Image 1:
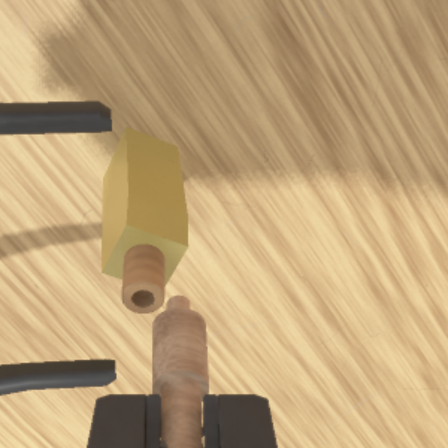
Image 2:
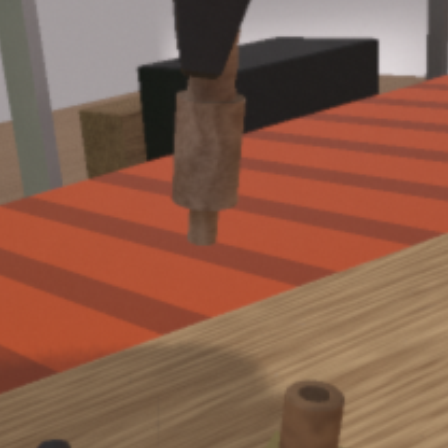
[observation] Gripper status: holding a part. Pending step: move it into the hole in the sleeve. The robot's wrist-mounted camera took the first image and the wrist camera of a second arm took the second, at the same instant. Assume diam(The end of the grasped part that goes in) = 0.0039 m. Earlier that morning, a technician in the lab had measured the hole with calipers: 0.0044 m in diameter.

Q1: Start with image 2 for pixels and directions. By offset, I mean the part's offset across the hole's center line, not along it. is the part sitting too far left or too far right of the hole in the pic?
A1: too far left

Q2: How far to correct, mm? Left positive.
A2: -17.0 mm

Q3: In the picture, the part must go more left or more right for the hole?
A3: More right

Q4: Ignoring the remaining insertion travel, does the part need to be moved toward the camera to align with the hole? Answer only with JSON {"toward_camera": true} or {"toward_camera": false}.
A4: {"toward_camera": true}

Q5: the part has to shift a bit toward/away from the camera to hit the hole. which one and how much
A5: toward, 4.3 mm

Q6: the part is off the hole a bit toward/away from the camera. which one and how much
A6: away, 4.3 mm
